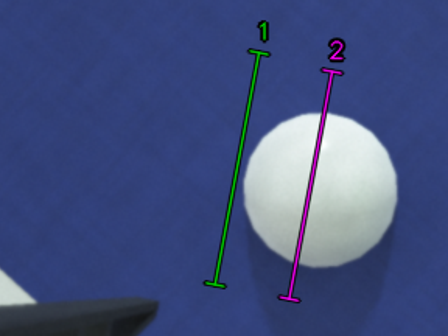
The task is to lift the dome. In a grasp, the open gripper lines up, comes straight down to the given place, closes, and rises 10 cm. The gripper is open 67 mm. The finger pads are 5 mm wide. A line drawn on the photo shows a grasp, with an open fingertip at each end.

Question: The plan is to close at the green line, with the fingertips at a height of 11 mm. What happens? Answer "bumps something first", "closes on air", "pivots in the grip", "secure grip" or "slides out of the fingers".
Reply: closes on air
